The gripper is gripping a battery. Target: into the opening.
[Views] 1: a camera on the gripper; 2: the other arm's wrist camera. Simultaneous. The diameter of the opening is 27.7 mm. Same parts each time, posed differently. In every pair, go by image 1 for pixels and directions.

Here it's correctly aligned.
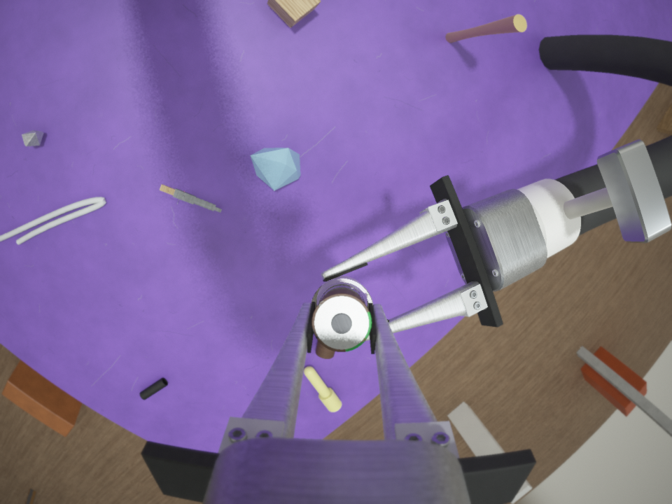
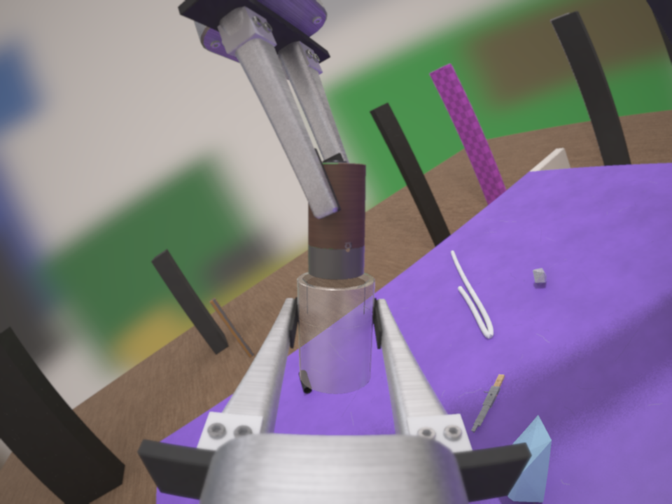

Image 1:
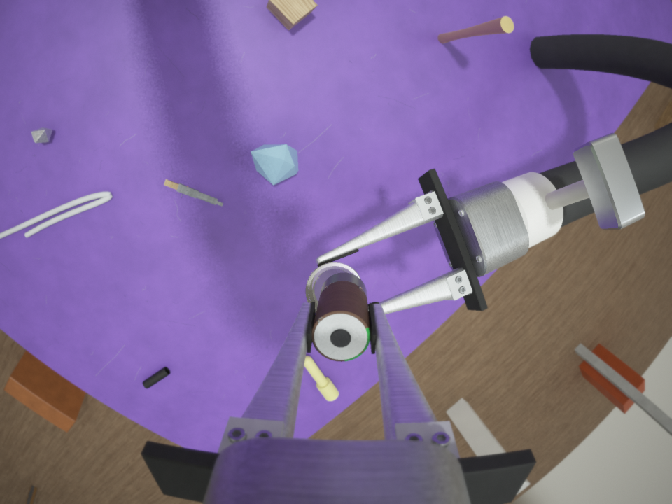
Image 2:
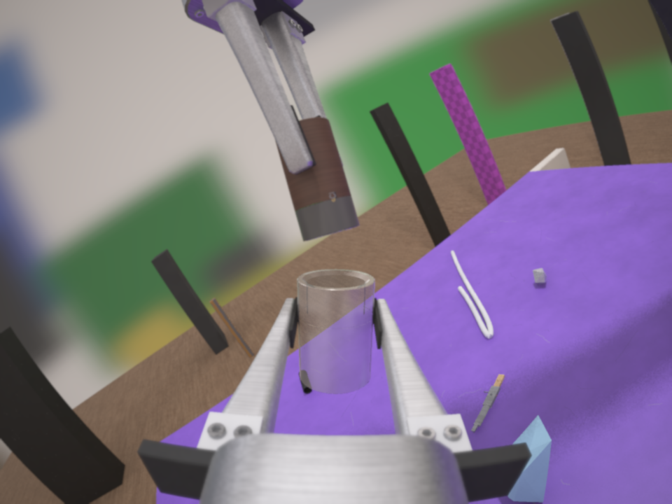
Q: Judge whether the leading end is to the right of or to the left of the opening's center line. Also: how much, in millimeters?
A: Right, 6 mm
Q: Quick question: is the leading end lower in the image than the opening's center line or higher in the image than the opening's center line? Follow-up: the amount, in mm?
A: 0 mm
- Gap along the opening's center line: 22 mm

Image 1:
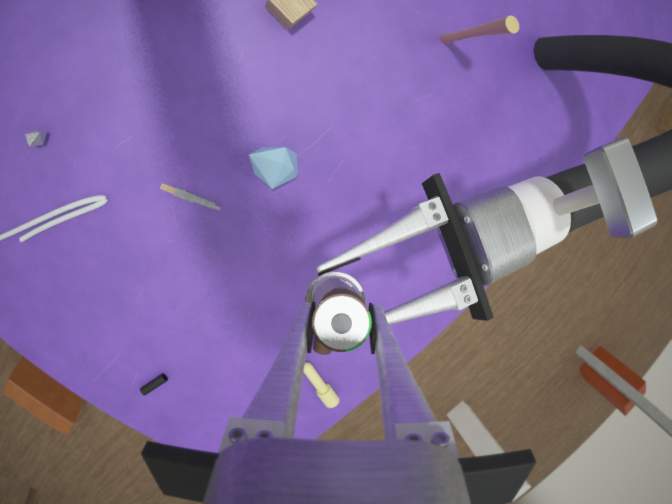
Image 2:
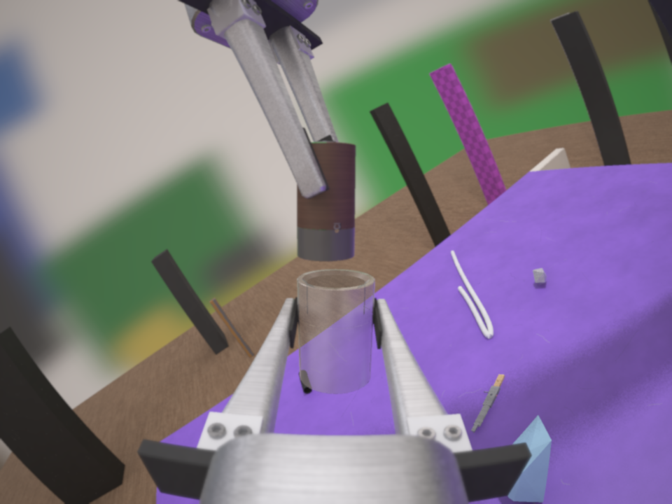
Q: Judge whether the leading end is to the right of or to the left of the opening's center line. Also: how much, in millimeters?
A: Right, 4 mm
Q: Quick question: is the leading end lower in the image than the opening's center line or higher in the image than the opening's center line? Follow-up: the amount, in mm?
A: Lower, 4 mm
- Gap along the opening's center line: 11 mm

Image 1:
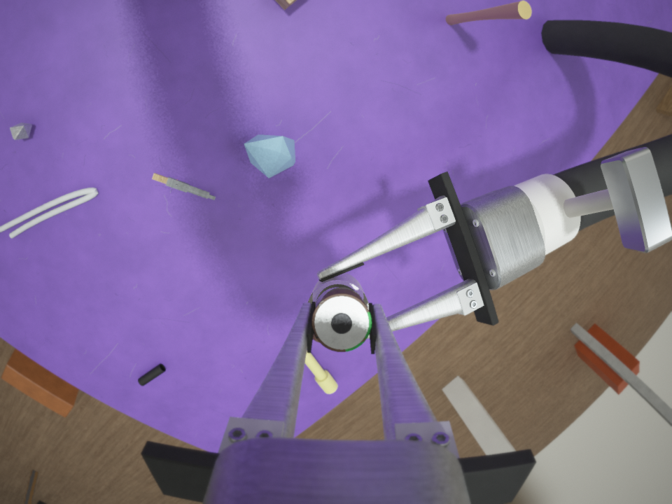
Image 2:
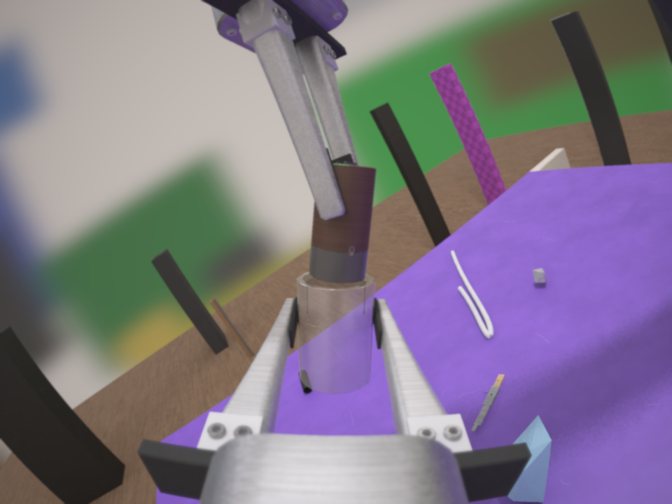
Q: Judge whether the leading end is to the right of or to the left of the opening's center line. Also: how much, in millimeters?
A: Right, 2 mm
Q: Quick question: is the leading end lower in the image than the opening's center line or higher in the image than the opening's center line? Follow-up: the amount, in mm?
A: Higher, 1 mm
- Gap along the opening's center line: 2 mm

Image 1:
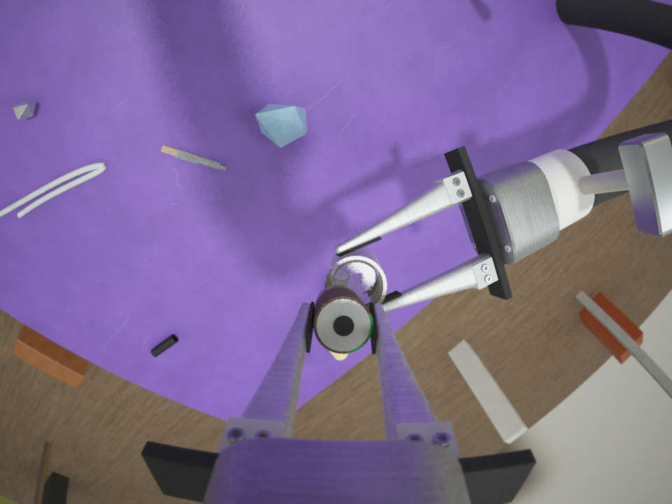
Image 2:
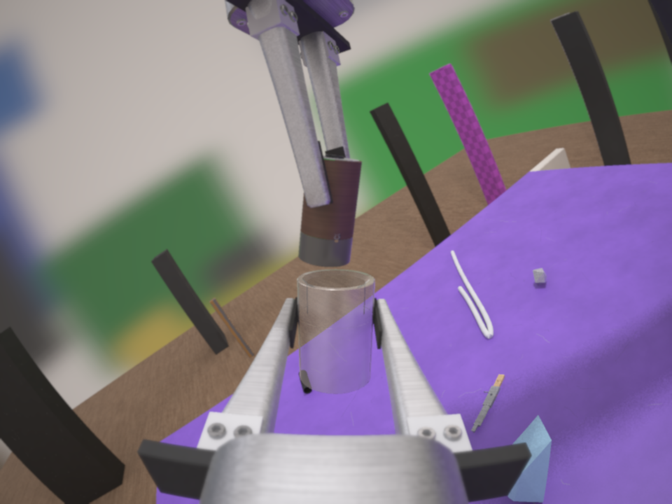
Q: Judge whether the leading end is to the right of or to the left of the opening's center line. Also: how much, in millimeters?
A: Left, 11 mm
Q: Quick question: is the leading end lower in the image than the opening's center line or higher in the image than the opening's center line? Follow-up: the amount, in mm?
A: Lower, 11 mm
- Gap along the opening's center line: 6 mm

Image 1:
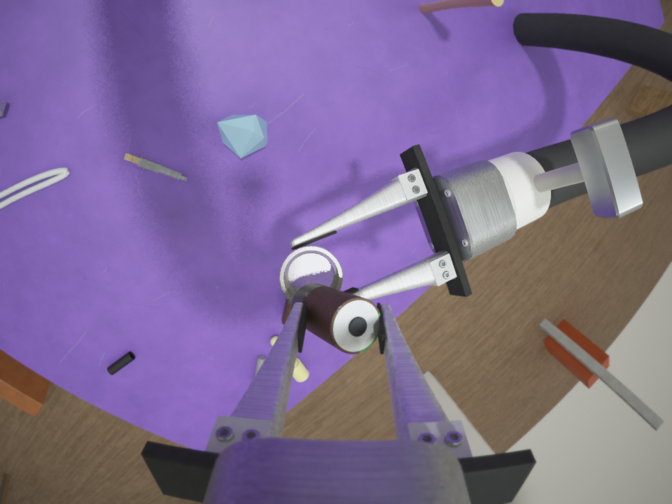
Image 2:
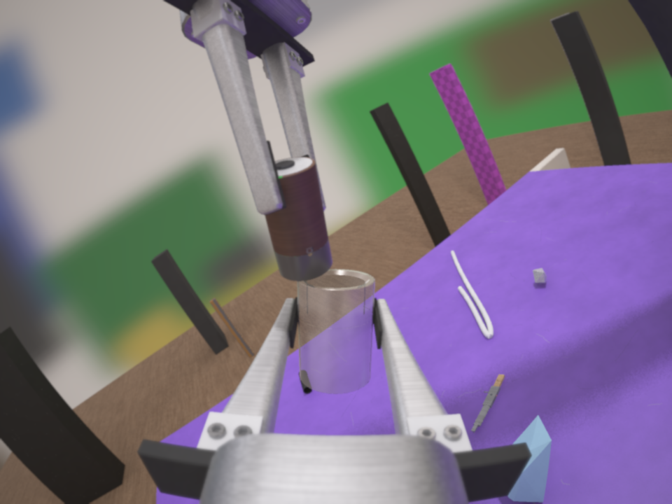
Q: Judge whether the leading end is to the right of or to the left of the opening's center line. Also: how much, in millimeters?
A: Right, 1 mm
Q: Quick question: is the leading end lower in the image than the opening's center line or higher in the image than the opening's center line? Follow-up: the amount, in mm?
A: Lower, 15 mm
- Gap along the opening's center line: 5 mm
